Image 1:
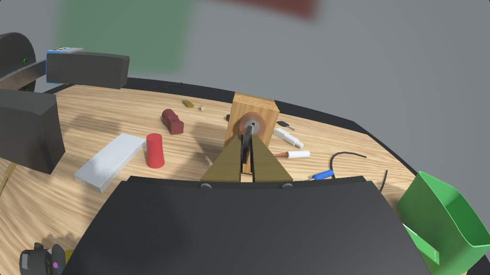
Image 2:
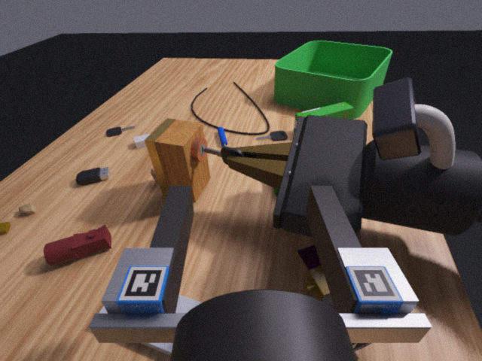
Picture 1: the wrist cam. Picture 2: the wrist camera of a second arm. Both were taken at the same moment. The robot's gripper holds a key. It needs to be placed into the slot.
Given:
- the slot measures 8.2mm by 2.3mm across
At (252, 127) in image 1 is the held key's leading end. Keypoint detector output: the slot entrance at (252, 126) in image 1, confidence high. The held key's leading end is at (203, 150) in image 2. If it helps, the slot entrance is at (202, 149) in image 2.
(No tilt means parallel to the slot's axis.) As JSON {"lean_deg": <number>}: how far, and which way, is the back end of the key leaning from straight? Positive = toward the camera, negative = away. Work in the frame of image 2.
{"lean_deg": 6}
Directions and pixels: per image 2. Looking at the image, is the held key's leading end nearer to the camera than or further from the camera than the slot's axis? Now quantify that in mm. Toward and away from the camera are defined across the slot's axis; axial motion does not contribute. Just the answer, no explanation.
0 mm
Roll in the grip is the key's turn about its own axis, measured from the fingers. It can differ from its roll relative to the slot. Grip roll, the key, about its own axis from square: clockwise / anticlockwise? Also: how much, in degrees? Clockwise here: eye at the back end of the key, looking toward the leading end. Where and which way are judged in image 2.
Hard to tell from this view: somewhere between 18° clockwise and 11° anticlockwise. I'd look again from closer, or from another side.
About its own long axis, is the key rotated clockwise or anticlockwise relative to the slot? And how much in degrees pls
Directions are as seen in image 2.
Can't tell exactly from this view: probably between 13° clockwise and 17° anticlockwise. I'd look again from closer, or from another side.
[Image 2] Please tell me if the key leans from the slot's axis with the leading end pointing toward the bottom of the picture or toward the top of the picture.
Up
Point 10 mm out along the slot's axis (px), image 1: (252, 131)
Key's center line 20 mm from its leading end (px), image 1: (249, 136)
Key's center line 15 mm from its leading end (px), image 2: (216, 153)
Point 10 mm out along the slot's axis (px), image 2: (211, 151)
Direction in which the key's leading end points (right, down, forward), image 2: [-0.89, -0.26, 0.37]
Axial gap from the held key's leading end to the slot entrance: 2 mm
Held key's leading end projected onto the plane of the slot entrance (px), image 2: (202, 149)
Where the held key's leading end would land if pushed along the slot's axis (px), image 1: (252, 126)
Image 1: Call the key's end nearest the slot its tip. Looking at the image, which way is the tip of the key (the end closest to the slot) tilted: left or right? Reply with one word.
right
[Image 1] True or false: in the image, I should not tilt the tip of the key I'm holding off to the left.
False
